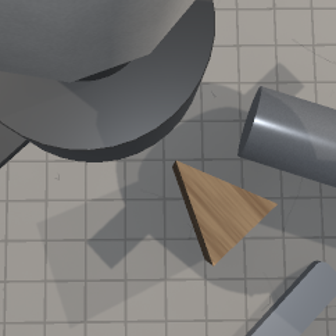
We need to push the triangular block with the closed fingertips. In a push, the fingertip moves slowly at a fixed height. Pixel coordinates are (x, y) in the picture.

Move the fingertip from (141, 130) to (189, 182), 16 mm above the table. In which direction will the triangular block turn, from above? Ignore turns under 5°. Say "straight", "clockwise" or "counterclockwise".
straight
